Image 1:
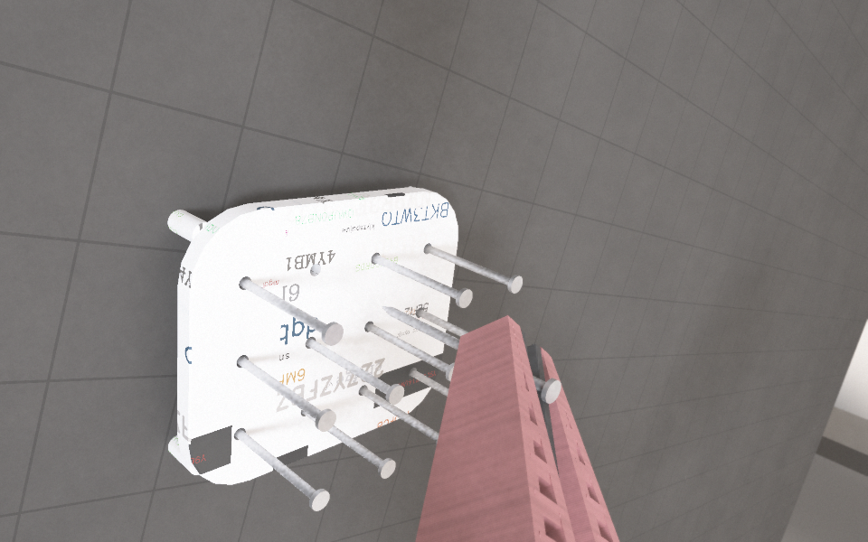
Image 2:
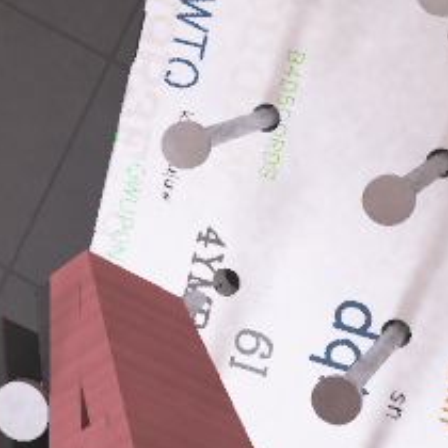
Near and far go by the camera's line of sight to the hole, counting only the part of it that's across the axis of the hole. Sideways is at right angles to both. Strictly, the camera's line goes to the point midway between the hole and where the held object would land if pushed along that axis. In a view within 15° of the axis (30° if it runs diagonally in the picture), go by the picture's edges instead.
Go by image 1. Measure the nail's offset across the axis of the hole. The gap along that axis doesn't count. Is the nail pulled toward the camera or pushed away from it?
pushed
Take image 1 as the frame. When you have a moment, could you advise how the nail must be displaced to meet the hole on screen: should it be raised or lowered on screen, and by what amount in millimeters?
Raised, 1 mm
